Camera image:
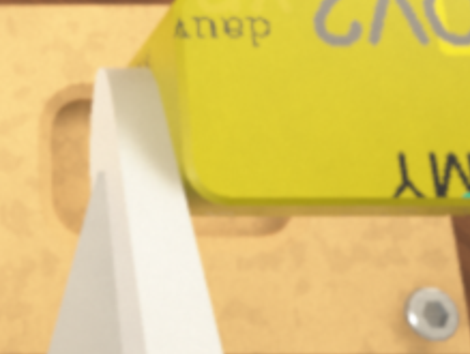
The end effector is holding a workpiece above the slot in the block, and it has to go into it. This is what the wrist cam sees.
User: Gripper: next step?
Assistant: It's lined up and straight, so slide it straight in.

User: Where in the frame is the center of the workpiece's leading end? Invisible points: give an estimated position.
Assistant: (282, 136)

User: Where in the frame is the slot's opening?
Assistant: (173, 164)

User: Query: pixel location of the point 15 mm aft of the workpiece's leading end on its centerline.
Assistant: (349, 110)

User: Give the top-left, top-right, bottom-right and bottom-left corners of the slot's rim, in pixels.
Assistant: (50, 95), (287, 95), (303, 236), (53, 236)

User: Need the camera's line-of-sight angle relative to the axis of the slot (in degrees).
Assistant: 13

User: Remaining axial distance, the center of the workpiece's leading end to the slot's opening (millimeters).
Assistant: Can't tell exactly when looking along the axis: about 34 to 47 mm. A side view would help.

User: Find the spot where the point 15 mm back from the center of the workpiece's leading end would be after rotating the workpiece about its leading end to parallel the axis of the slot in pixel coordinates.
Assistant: (349, 110)

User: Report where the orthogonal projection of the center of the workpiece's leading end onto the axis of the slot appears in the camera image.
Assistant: (271, 121)

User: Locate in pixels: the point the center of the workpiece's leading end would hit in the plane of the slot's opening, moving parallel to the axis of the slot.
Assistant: (180, 174)

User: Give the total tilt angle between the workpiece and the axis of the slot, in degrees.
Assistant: 0
